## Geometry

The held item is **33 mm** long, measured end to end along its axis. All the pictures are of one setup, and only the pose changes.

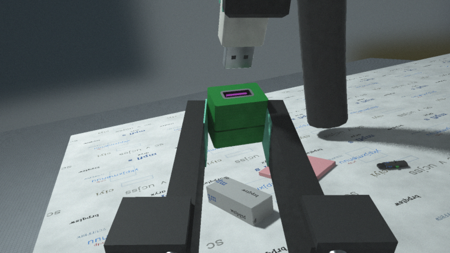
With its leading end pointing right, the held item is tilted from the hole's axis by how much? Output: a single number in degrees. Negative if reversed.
-3

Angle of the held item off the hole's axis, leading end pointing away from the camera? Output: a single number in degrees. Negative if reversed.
+9

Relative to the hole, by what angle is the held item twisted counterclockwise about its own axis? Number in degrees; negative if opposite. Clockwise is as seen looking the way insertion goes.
-3

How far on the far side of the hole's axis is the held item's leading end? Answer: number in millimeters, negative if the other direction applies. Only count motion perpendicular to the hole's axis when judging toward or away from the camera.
+4.0

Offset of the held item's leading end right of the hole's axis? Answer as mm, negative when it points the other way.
-0.9

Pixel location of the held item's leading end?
(237, 65)

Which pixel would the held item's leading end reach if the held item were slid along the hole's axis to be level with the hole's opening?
(235, 89)

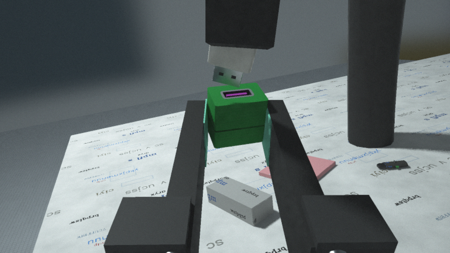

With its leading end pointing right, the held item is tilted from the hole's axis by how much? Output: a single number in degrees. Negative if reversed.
-7

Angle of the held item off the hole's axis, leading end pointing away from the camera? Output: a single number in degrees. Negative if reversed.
+20

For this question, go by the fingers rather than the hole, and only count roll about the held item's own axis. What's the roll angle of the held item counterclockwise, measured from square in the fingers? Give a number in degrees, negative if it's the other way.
-4

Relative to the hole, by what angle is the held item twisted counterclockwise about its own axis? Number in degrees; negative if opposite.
-26

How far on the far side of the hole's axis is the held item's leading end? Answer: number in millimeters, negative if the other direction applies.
-1.5

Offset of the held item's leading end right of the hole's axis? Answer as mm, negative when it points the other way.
-5.0

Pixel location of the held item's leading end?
(226, 80)

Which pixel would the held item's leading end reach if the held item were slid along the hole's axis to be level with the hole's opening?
(226, 94)

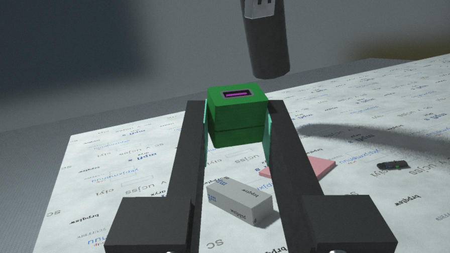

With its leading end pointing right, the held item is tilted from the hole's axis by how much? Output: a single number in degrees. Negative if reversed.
+2

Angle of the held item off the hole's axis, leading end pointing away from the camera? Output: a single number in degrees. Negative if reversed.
-6

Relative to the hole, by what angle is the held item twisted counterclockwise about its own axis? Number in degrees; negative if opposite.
+24

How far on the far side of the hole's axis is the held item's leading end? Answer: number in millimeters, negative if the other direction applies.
+1.7

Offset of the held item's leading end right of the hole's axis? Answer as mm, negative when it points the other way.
+6.4

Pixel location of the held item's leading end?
(259, 16)

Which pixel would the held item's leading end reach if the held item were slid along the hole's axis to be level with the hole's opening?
(251, 92)

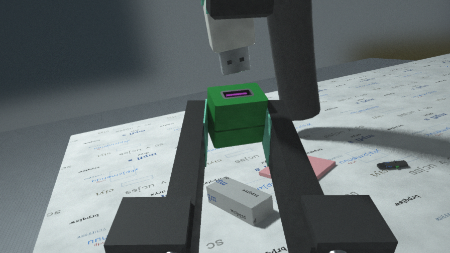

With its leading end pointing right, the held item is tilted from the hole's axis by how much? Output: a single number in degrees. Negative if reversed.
+10

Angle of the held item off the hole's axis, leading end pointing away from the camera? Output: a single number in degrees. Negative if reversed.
+3

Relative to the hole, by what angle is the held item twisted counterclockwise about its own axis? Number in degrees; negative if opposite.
-2

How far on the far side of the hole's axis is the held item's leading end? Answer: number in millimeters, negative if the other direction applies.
+0.8

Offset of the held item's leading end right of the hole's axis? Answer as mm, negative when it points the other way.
-1.2

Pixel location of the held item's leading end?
(235, 70)

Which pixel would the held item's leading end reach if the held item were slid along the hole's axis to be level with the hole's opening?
(234, 92)

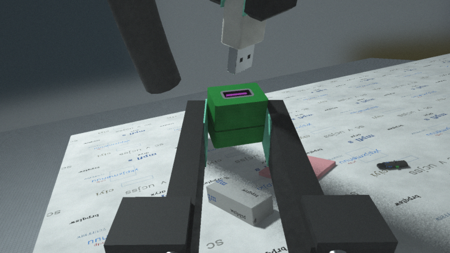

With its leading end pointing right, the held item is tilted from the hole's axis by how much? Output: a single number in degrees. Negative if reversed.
-3

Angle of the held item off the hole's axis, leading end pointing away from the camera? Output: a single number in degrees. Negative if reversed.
-1

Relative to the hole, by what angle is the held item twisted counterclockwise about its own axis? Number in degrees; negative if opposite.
+35

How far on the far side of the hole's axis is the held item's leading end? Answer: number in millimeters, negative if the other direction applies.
+2.1

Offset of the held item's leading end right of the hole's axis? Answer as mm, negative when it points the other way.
+0.2

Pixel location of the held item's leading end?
(239, 68)

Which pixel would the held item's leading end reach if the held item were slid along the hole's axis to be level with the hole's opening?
(237, 91)

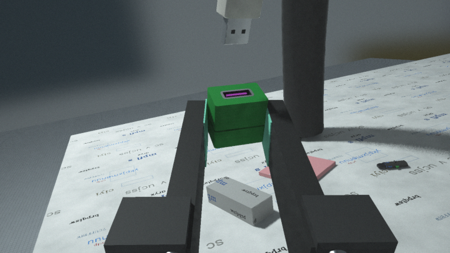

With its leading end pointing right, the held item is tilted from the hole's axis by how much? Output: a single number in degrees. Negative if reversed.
-5

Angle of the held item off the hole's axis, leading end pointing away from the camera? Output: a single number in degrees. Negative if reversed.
-3

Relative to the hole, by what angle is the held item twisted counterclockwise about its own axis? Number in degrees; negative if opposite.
+12

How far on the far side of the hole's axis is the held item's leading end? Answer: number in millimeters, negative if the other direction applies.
+15.0

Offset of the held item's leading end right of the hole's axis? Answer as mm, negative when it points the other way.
-2.8

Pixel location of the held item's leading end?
(234, 42)

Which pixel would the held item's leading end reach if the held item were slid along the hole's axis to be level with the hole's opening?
(232, 77)

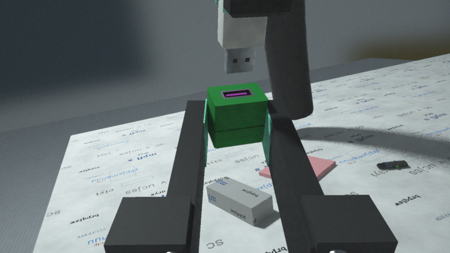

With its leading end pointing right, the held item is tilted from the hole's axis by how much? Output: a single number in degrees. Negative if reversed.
0

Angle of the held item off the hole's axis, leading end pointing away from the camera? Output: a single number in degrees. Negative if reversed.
0

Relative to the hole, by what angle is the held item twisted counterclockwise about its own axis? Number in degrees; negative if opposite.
0

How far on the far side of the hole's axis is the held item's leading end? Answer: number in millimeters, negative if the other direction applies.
0.0

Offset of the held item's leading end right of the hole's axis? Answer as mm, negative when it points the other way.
0.0

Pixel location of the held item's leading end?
(238, 70)

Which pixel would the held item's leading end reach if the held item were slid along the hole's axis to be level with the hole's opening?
(237, 93)

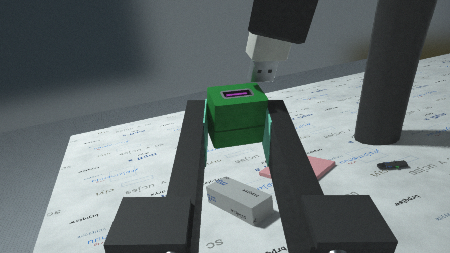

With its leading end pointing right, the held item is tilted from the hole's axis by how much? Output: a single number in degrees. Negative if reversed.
-7

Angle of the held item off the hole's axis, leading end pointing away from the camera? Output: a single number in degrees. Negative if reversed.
+1

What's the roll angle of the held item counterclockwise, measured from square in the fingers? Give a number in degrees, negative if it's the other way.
+29

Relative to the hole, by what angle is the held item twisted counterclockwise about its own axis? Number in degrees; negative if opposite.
+3

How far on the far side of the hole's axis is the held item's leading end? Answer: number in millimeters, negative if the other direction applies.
+11.6

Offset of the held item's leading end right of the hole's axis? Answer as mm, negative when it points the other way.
+9.8

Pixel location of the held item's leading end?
(260, 79)

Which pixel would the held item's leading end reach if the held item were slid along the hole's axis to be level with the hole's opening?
(259, 83)
